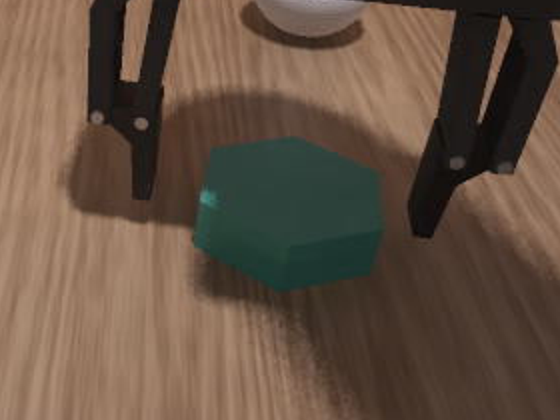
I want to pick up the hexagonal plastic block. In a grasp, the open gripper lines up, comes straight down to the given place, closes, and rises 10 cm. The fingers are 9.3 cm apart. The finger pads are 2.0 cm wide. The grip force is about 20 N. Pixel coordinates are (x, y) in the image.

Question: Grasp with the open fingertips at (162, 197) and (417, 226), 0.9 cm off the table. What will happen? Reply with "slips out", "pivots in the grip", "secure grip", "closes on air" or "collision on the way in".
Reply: secure grip
